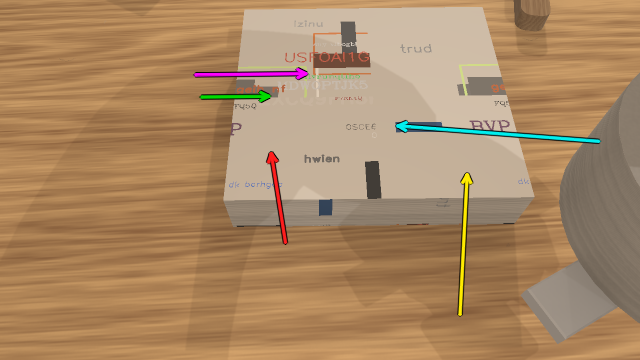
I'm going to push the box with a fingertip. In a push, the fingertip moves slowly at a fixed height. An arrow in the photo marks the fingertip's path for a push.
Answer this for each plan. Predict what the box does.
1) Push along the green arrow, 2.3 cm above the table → It slides along with almost no turn.
